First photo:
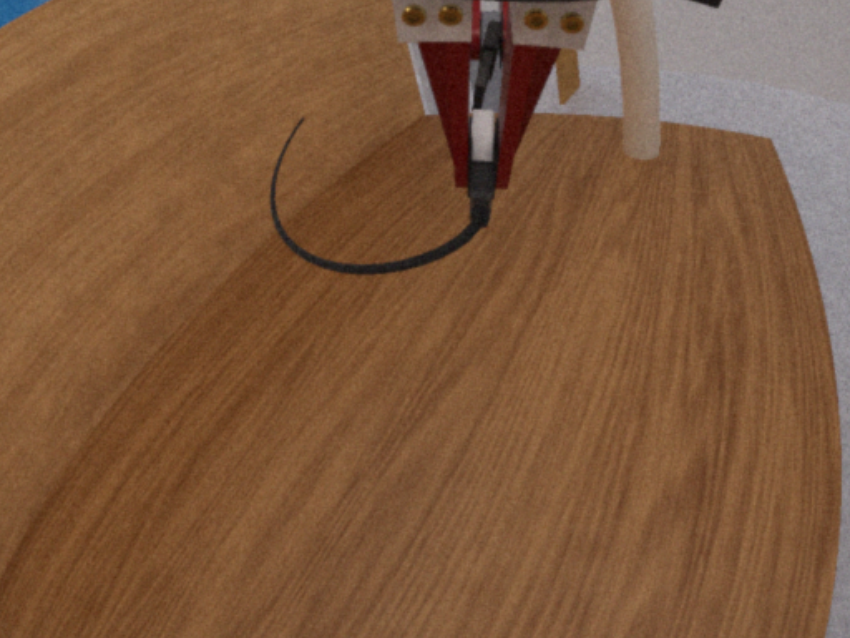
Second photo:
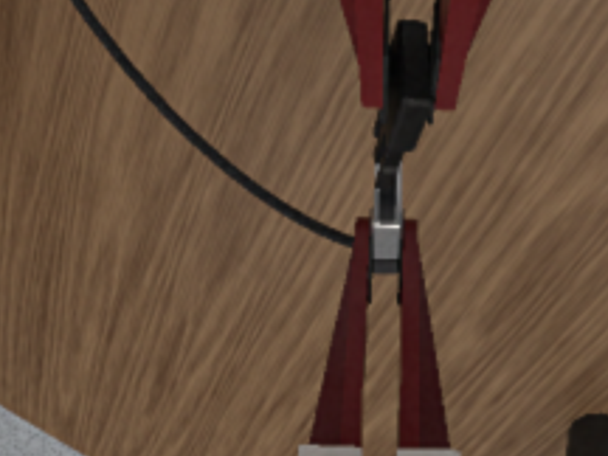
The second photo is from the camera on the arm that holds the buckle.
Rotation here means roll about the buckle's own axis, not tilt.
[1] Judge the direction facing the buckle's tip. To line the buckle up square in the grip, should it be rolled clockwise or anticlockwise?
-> anticlockwise
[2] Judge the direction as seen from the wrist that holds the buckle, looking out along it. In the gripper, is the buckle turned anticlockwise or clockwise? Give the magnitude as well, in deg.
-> anticlockwise, 4.4°
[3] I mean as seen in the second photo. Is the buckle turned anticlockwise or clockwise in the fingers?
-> anticlockwise
